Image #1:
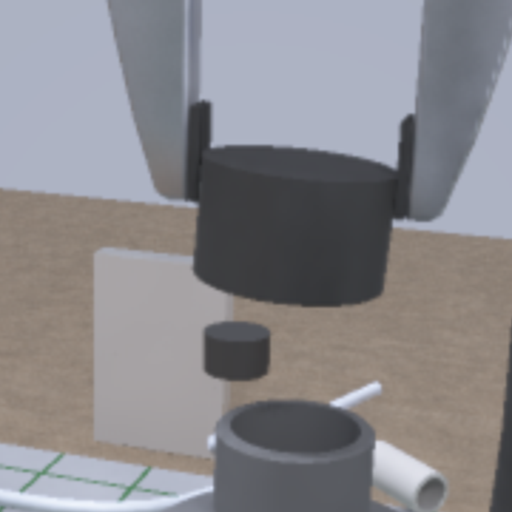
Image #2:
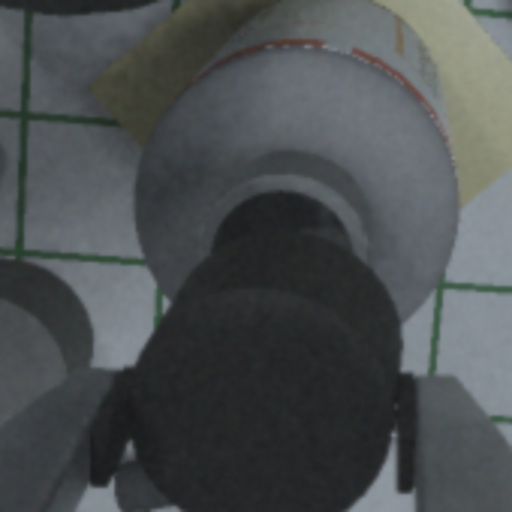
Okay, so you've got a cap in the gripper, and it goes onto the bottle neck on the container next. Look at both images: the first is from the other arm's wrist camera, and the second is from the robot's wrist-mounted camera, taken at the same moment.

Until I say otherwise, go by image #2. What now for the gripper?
Swing the cap's rear end 3 degrees right, pivoting on its leading end. Move the cap 3.3 mm left and 1.6 mm closer to the camera. Then slide it straight on.
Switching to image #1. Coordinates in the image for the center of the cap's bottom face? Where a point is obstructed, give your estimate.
[287, 279]
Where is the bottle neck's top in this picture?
[295, 427]
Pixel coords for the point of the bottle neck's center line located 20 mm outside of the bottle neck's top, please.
[301, 309]
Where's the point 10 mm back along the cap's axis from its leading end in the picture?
[294, 217]
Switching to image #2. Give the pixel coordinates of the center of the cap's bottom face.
[285, 342]
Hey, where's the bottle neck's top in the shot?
[282, 259]
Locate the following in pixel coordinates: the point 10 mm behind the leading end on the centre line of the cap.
[272, 379]
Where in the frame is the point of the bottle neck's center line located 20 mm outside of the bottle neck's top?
[266, 312]
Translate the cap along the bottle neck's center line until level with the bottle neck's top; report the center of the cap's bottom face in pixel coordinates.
[301, 274]
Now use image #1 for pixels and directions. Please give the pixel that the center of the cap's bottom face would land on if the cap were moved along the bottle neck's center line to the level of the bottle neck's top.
[281, 419]
